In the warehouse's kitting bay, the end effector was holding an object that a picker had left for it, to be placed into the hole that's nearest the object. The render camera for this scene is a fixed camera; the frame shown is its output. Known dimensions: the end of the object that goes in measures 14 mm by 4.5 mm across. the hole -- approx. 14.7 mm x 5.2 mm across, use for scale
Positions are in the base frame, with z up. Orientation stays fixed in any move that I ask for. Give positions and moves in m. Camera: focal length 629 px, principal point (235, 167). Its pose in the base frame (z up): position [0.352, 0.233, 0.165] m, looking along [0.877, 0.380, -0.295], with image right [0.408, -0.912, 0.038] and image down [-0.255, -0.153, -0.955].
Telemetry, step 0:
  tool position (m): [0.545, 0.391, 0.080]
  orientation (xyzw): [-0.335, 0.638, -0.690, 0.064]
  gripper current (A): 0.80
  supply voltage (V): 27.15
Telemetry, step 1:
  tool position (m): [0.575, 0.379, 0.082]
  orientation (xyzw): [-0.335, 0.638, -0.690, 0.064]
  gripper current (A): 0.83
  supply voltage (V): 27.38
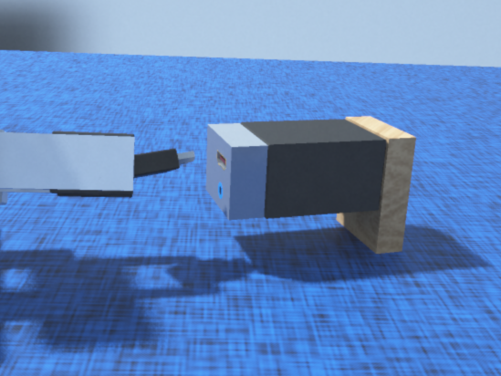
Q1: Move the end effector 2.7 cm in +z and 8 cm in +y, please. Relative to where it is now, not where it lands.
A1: [0.000, 0.080, 0.027]
